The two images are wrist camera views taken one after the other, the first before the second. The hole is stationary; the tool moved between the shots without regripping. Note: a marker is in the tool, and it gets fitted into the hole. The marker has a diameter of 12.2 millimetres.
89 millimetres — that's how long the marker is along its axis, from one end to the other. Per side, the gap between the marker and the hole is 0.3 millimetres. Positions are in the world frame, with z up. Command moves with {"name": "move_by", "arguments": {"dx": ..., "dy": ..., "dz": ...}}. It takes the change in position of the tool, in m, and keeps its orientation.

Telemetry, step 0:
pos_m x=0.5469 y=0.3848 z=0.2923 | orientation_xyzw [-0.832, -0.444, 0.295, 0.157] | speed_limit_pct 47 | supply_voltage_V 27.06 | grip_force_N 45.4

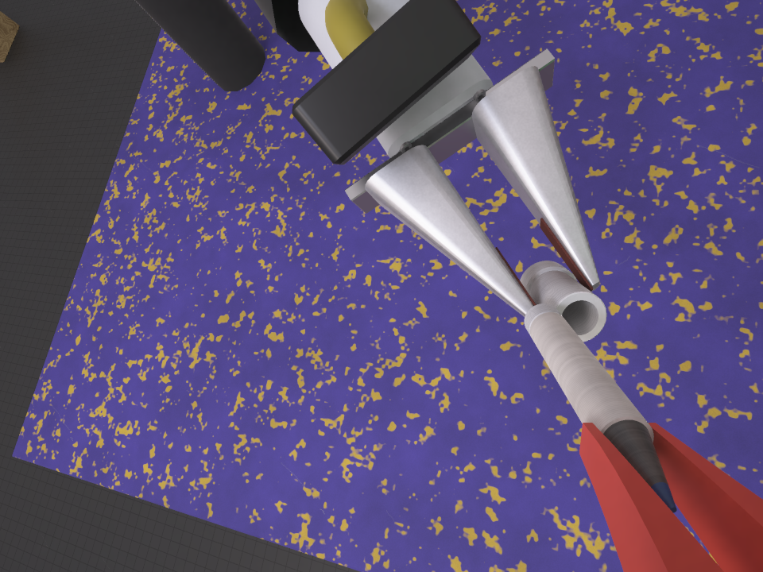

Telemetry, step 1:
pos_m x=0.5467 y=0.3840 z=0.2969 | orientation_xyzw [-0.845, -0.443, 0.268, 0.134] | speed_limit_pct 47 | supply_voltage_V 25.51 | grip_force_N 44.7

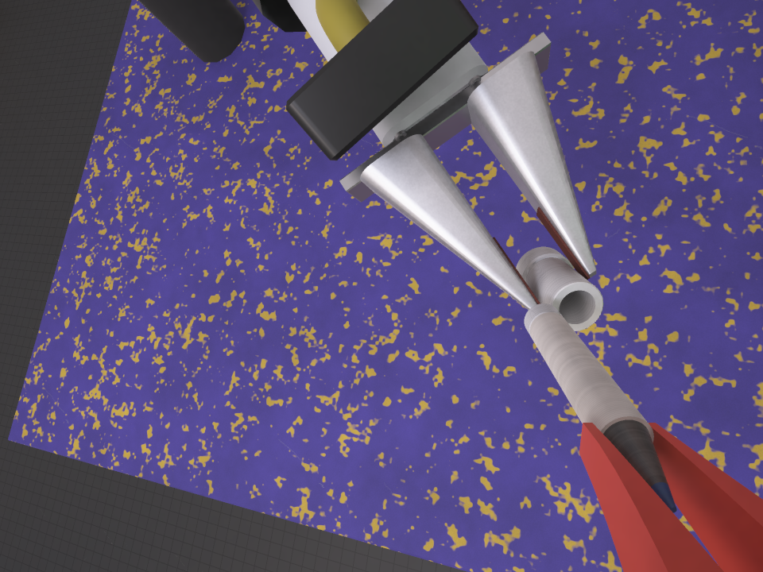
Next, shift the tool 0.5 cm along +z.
{"name": "move_by", "arguments": {"dx": 0.0000, "dy": 0.0000, "dz": 0.0050}}

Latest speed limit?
47%
